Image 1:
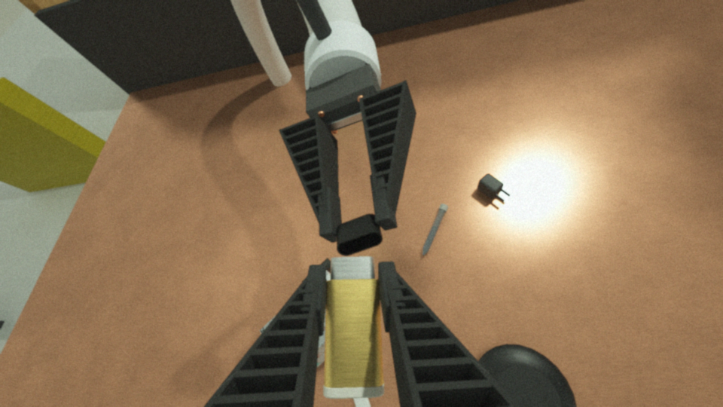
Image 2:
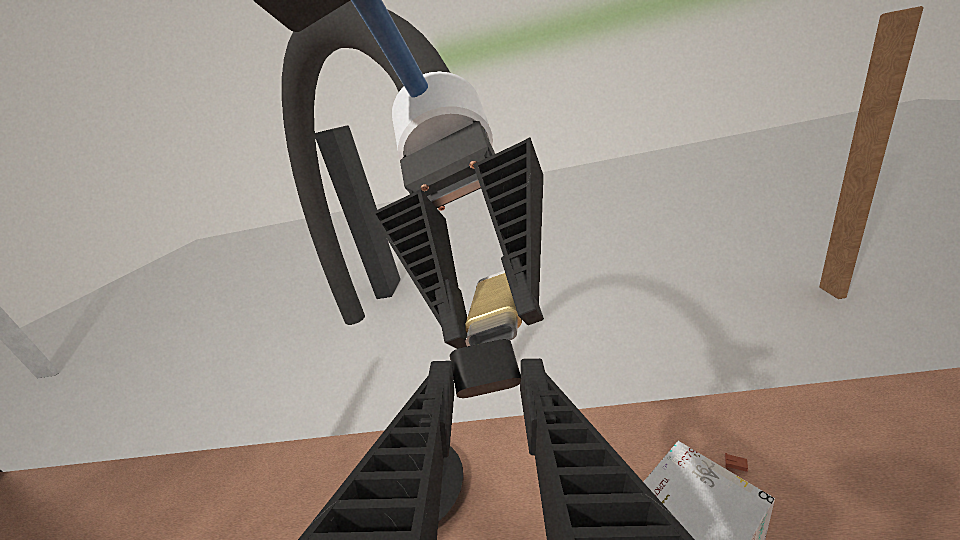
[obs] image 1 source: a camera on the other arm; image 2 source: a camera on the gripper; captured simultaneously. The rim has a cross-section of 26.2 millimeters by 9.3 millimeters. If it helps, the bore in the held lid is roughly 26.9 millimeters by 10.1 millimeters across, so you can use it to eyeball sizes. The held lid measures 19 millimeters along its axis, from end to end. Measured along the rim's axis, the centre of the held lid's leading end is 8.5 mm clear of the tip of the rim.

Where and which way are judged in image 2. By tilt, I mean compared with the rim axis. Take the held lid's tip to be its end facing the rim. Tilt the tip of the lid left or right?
Right
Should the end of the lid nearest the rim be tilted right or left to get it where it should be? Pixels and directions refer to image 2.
right
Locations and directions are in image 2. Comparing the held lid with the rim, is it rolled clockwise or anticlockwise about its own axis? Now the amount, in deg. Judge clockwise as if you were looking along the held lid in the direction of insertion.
clockwise, 19.6 degrees
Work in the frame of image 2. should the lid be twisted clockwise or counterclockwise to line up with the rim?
counterclockwise
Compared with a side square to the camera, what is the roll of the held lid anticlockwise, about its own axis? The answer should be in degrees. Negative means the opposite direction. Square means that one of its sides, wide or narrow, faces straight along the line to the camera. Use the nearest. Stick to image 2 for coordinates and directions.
-3.7
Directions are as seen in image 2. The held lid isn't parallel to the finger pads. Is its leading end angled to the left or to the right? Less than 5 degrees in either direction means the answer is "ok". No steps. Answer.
left
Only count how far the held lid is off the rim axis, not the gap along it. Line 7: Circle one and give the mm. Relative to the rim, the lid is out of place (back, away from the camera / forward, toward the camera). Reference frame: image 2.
Back, away from the camera, 2.2 mm
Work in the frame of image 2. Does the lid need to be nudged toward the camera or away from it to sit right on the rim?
Toward it
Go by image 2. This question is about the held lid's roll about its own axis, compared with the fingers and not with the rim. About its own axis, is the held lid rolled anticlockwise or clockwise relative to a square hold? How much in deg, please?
anticlockwise, 0.5 degrees
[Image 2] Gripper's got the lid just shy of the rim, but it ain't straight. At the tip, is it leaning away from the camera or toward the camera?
Toward
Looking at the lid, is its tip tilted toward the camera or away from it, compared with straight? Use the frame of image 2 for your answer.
toward
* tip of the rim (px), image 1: (352, 258)
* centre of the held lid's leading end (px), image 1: (359, 244)
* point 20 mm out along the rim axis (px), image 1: (352, 226)
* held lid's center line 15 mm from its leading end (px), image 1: (357, 229)
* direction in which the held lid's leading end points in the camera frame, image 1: [0.08, 0.54, -0.84]
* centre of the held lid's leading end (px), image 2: (480, 349)
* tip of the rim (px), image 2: (491, 337)
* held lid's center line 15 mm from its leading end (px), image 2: (487, 380)
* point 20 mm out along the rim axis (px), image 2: (487, 361)
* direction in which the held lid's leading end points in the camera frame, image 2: [-0.21, -0.78, 0.59]
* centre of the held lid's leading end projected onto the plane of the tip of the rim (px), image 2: (482, 339)
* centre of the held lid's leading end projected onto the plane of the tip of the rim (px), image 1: (359, 258)
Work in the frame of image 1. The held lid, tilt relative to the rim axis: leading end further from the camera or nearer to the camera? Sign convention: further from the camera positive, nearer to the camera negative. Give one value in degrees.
-36.7
